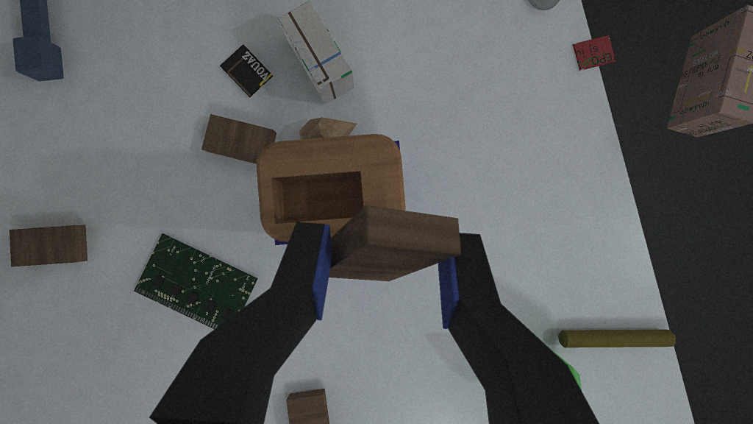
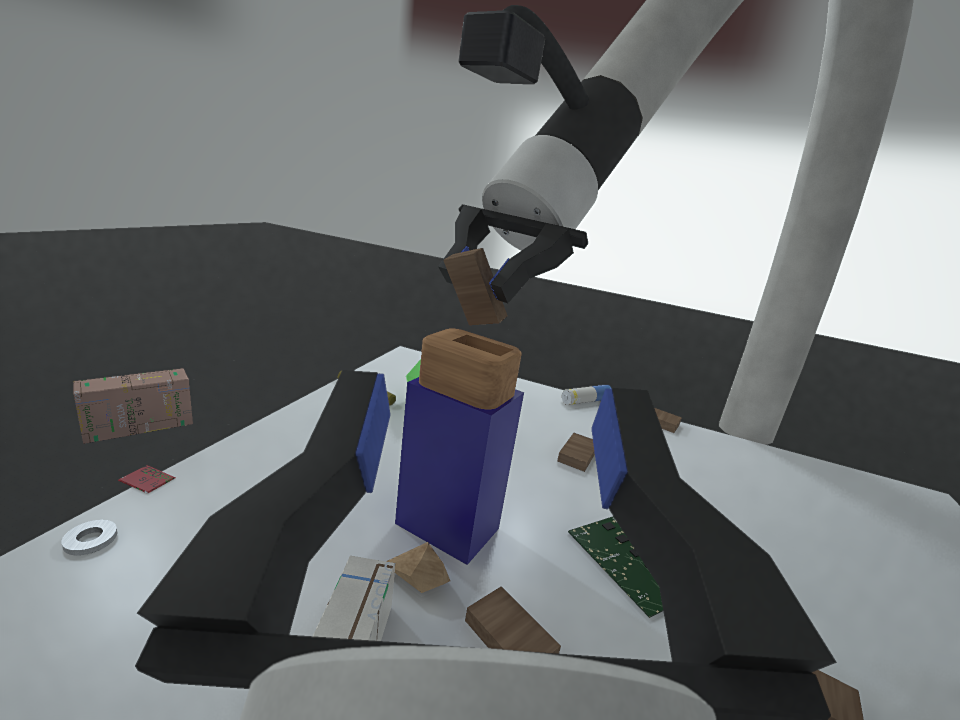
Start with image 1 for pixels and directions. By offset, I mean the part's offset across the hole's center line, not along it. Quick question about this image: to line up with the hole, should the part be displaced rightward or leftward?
It should be displaced leftward.

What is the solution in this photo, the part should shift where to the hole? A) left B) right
A

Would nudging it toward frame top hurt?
No

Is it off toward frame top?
No

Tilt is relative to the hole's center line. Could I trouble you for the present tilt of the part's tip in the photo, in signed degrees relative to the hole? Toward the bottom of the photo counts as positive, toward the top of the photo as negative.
+17°

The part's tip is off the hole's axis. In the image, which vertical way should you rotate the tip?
Up

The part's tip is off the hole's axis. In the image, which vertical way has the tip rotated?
Down

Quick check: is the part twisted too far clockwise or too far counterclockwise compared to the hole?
clockwise

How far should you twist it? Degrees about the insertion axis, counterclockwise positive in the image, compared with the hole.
+8

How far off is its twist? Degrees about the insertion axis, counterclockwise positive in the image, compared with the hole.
-8

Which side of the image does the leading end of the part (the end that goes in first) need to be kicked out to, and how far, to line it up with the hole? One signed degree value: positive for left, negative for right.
-21°

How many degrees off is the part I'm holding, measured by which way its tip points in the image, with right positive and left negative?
-21°
